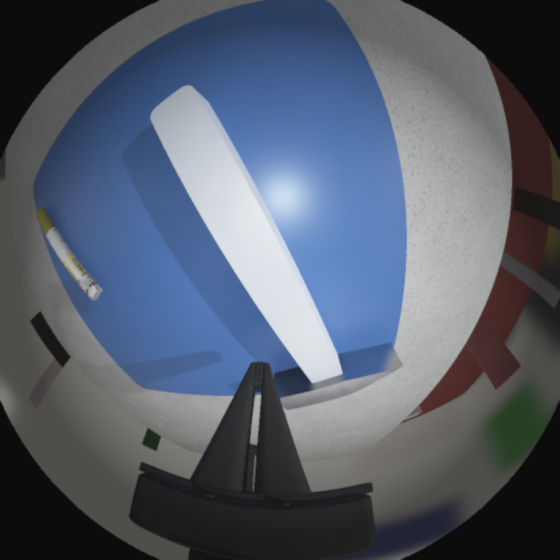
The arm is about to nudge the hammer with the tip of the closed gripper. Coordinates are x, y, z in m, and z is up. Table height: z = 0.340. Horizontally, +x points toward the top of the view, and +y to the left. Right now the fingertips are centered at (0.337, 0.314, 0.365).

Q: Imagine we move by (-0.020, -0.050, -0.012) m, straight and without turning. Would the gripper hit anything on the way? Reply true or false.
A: true

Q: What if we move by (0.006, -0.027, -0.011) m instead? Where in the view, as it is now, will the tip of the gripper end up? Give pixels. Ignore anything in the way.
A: (298, 351)

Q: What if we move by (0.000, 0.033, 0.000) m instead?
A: (217, 363)

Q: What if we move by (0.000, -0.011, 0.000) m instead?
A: (275, 367)
